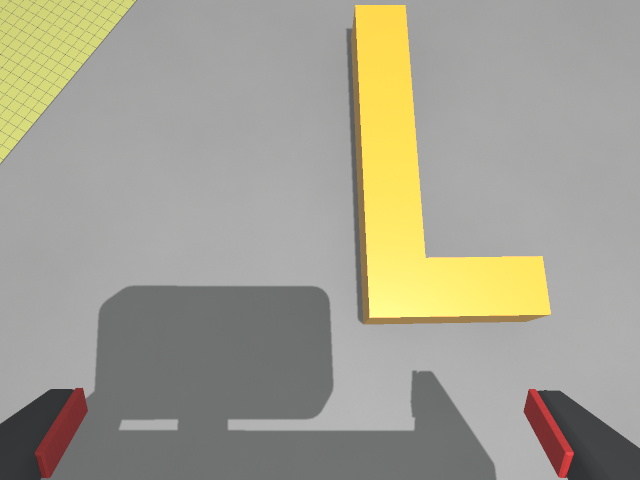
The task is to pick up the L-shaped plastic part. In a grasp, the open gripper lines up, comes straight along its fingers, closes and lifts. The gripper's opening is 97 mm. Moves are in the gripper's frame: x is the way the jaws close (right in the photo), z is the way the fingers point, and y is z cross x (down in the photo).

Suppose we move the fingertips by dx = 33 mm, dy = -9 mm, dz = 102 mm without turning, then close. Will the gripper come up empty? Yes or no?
No

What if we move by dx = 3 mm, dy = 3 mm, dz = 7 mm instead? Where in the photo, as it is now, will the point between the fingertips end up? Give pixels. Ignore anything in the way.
(321, 387)

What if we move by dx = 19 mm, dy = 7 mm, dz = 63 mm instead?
(364, 287)

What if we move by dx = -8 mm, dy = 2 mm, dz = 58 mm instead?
(283, 280)

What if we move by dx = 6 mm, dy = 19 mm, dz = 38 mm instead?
(329, 360)
